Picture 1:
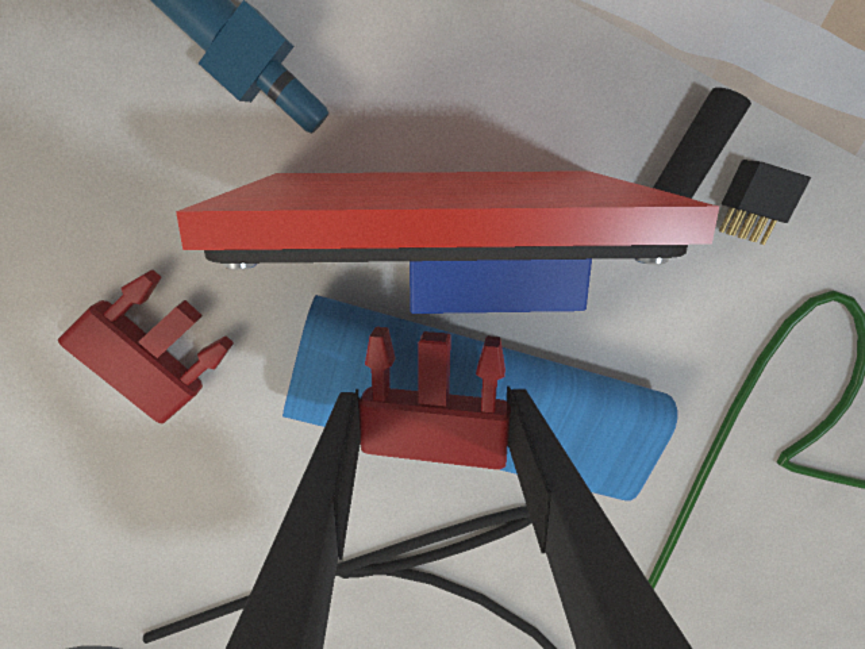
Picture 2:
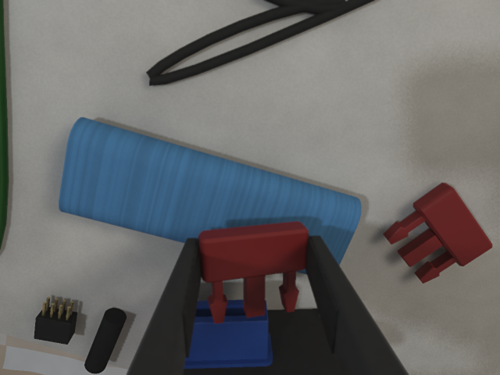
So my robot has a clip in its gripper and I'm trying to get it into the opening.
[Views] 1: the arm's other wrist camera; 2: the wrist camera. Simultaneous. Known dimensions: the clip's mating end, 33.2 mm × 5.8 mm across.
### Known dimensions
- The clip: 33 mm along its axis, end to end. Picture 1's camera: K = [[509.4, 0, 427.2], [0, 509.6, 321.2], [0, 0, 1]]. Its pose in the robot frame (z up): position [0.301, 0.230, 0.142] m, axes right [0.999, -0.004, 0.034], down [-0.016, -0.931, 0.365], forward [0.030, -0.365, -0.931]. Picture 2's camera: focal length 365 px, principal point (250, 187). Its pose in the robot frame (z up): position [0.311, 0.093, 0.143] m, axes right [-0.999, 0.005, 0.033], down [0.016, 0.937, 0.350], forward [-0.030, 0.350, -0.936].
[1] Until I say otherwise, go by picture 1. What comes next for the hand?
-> Tilt the clip's back end 2° toward the viewer, pivoting on its leading end. Twist it 12° clockwise, as seen from its back end. Move the clip 13.9 mm to the right and 9.5 mm away from the viewer. Then push it straight in.
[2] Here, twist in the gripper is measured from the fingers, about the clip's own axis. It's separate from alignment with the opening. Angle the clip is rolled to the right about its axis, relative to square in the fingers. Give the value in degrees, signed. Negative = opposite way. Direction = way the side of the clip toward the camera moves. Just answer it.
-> -12
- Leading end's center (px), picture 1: (434, 336)
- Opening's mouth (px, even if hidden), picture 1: (494, 303)
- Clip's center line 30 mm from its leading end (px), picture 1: (433, 442)
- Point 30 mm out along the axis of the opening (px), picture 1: (489, 410)
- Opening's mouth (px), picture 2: (214, 310)
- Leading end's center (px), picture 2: (253, 312)
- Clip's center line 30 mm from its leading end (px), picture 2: (254, 238)
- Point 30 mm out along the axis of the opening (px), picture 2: (211, 243)
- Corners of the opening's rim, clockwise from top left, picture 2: (172, 306), (257, 304), (258, 315), (169, 317)
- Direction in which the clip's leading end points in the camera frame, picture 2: [0.00, 0.95, 0.31]
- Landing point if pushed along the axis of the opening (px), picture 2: (253, 323)
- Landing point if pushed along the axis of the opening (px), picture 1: (434, 315)
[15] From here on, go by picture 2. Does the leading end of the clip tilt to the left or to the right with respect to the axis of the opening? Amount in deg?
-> Left, 1°
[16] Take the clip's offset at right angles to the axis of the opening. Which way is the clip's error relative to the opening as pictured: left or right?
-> Right
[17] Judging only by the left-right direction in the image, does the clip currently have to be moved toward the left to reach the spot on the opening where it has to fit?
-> Yes
